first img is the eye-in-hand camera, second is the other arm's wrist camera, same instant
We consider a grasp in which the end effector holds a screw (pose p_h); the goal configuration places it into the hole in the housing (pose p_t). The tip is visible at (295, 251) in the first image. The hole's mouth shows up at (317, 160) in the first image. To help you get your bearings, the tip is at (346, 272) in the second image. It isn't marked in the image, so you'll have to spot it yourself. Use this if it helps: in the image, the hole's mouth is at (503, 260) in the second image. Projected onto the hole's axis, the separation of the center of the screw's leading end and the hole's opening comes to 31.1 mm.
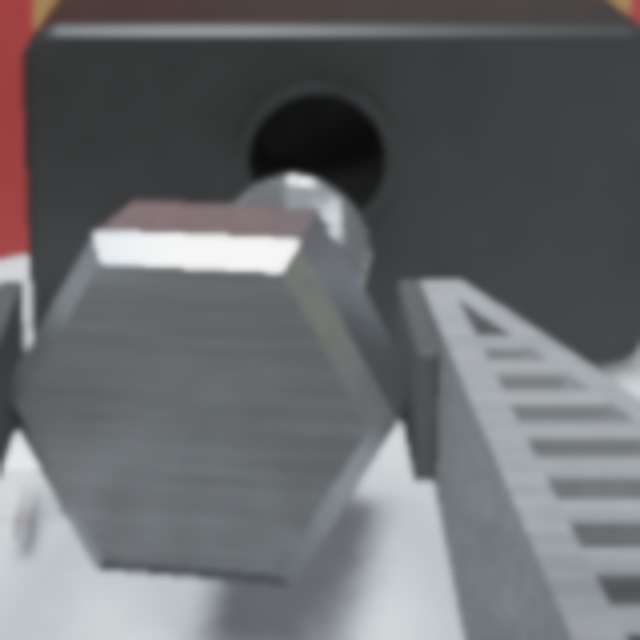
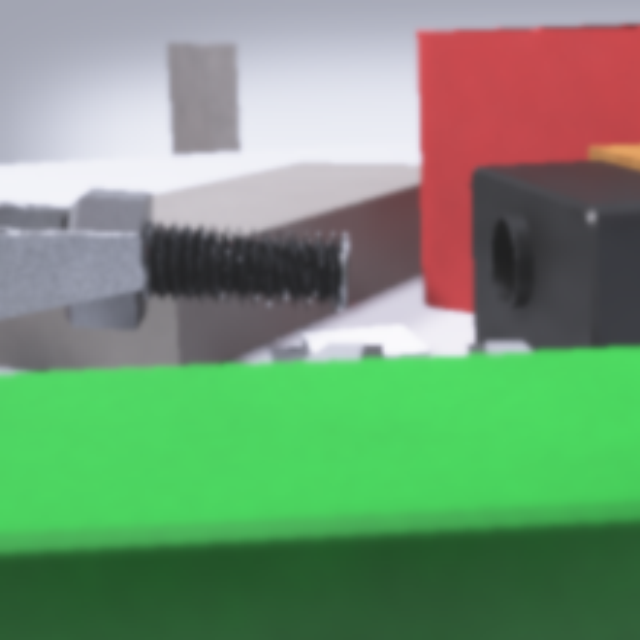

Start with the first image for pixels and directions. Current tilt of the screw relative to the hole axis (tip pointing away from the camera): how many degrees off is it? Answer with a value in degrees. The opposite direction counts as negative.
7
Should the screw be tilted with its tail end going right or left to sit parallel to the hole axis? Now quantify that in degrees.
Right, 9 deg
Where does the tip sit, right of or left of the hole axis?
Left
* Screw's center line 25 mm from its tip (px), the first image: (254, 315)
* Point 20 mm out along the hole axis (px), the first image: (325, 210)
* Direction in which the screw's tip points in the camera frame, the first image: [0.17, -0.13, 0.98]
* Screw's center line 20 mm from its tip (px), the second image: (244, 265)
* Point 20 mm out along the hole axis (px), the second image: (405, 267)
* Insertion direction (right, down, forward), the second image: [0.96, -0.05, 0.26]
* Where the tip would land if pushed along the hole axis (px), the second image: (498, 261)
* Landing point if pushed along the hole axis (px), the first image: (288, 167)
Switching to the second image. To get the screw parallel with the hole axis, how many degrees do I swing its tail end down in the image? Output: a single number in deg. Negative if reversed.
8
